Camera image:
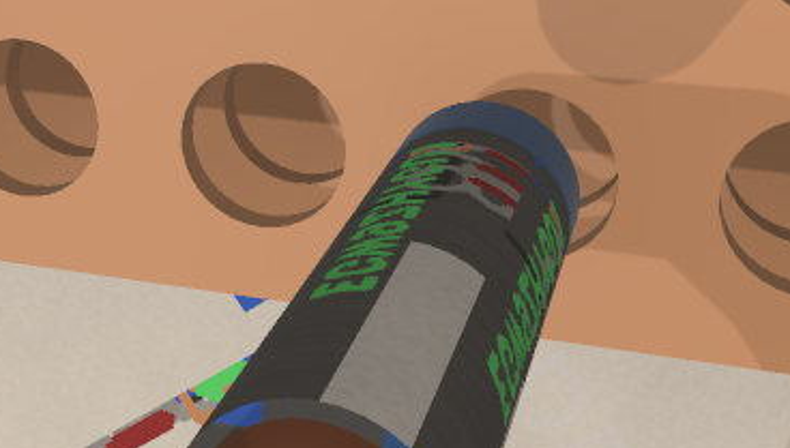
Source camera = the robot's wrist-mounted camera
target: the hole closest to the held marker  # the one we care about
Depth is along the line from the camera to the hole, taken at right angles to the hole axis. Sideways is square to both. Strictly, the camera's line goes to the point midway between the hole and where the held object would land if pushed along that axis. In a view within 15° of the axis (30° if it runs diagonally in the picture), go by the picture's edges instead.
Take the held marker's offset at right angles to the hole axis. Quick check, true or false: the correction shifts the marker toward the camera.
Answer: False
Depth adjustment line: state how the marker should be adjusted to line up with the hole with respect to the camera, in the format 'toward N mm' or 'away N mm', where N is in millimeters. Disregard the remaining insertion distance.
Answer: away 1.1 mm
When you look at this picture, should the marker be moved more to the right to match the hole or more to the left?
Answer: right
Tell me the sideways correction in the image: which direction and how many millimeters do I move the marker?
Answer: Right, 3.1 mm
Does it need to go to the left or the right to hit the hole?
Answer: right
